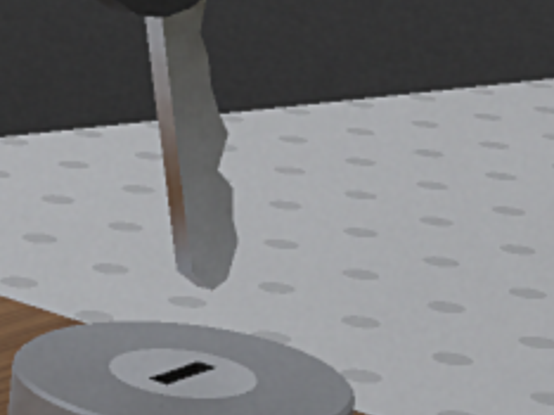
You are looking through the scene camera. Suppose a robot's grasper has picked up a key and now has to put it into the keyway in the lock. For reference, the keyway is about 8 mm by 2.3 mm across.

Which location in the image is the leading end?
(212, 283)

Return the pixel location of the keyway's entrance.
(182, 373)

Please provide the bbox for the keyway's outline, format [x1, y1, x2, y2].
[146, 361, 217, 385]

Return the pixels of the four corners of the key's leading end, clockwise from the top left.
(197, 286), (211, 275), (227, 279), (212, 290)

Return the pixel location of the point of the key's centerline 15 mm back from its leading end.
(195, 139)

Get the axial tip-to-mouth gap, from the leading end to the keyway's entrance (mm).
7

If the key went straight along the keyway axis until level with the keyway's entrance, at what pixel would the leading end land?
(204, 351)

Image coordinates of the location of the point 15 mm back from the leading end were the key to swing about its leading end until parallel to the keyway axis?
(230, 127)

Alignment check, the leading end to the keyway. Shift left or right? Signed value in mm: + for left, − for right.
2

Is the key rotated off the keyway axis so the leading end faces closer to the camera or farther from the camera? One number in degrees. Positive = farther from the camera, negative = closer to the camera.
12.4

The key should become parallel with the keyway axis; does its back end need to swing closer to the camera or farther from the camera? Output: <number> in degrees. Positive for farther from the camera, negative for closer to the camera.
12.4

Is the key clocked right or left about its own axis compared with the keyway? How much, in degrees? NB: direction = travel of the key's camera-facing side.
0.9° left

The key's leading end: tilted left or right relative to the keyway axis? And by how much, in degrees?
11.6° right

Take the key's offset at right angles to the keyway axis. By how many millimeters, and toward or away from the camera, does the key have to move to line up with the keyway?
7 mm toward the camera.

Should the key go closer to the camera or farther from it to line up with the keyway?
Closer
